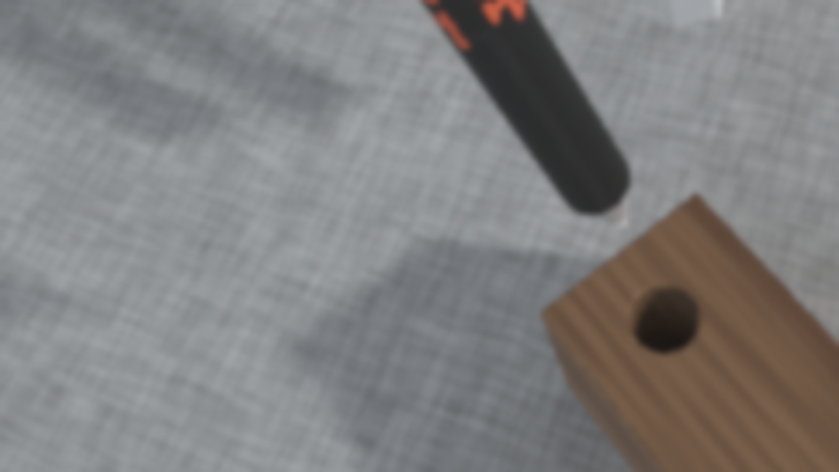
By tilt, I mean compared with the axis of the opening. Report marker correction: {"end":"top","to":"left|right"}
{"end":"top","to":"right"}
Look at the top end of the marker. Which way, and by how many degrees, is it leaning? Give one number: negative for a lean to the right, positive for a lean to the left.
+10°
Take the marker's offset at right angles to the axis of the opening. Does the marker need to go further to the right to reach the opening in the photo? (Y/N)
Y
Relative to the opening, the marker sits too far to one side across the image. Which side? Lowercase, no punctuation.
left
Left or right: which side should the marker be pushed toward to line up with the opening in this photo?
right
